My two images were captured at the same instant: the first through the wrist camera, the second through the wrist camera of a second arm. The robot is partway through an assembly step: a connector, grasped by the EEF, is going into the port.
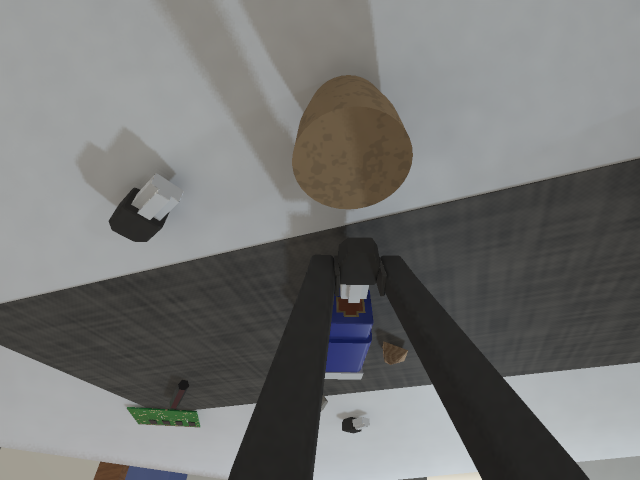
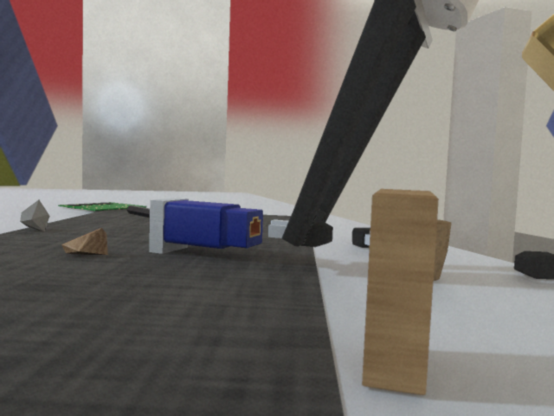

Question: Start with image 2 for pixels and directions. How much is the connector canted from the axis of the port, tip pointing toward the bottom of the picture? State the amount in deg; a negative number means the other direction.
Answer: +0.4
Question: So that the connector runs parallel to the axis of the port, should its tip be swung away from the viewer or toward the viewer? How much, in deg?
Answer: away, 2.0°
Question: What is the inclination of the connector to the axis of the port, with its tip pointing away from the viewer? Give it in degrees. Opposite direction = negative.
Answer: -2.0
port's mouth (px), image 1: (350, 304)
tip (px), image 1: (353, 293)
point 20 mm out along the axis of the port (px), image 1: (355, 280)
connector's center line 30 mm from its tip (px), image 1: (359, 250)
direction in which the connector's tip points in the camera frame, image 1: [-0.01, 0.68, 0.74]
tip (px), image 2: (272, 229)
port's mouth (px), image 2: (255, 228)
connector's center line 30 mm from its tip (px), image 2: (324, 234)
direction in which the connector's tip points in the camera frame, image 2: [-0.93, -0.06, 0.36]
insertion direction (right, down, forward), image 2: [-0.92, -0.07, 0.40]
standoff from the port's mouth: 10.5 mm
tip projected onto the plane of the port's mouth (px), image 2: (255, 228)
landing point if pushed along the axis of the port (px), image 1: (350, 305)
